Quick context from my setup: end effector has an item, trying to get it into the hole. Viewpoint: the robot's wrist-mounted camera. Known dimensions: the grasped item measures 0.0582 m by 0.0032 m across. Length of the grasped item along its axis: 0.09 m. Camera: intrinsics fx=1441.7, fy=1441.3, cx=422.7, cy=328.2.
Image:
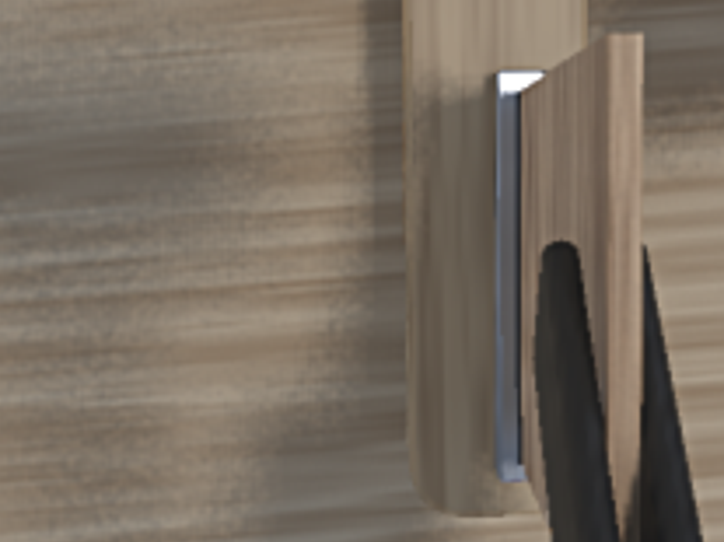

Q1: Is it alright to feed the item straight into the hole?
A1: Yes. It's lined up and straight, so guide it straight in.
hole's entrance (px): (529,279)
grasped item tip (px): (531,280)
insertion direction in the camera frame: [-0.02, -0.11, 0.99]
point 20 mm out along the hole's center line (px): (542,290)
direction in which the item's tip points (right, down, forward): [-0.02, -0.11, 0.99]

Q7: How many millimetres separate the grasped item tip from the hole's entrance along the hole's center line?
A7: Hard to tell from nearly end-on: roughly 0 to 20 mm. A side view would settle it.
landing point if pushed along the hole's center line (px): (528,277)
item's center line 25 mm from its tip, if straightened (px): (549,294)
